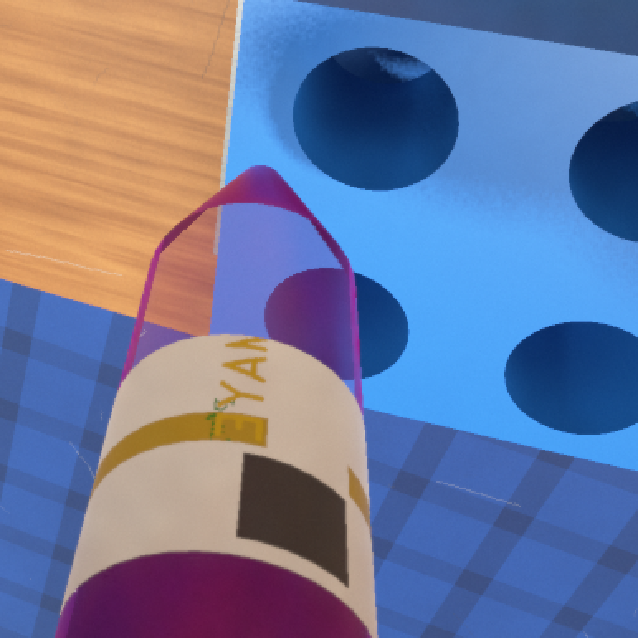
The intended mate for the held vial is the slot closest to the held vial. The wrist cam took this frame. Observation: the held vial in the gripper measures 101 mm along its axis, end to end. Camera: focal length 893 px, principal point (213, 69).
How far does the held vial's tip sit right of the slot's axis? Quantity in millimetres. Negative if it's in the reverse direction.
-16.6
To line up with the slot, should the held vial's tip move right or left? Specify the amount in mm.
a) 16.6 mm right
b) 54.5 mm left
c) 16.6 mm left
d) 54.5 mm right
a
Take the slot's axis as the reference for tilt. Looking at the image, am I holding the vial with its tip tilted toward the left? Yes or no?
Yes
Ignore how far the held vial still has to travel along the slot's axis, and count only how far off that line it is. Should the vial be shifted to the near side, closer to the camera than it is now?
Yes
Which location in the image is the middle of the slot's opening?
(374, 121)
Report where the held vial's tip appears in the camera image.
(261, 183)
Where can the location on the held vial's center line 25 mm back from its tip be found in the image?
(251, 284)
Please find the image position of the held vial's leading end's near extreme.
(264, 165)
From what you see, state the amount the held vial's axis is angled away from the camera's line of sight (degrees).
34.2
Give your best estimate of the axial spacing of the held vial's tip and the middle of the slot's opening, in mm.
23.3
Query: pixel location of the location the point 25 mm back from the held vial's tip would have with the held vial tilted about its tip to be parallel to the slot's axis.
(230, 281)
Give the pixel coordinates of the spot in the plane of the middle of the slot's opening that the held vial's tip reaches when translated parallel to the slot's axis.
(282, 115)
